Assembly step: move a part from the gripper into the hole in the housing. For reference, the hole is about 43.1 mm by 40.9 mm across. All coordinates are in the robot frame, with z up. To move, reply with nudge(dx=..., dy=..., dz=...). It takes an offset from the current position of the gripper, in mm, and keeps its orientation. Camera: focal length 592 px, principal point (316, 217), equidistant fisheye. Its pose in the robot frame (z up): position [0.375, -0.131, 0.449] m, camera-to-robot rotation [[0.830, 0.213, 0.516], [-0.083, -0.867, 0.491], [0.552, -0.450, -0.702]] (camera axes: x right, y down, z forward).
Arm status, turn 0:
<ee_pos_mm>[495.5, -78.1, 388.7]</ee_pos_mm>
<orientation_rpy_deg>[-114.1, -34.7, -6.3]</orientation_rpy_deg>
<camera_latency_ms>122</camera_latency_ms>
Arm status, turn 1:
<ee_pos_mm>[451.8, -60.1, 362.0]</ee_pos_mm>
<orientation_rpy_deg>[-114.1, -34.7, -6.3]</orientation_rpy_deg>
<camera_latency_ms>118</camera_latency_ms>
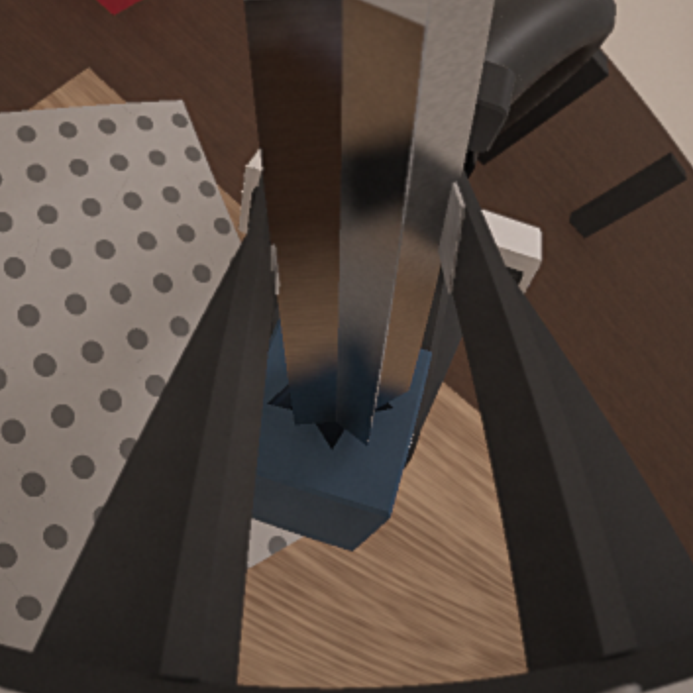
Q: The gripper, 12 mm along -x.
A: nudge(dx=-12.0, dy=0.0, dz=0.0)
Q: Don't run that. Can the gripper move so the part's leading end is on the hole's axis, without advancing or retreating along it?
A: nudge(dx=-3.7, dy=3.1, dz=-2.5)
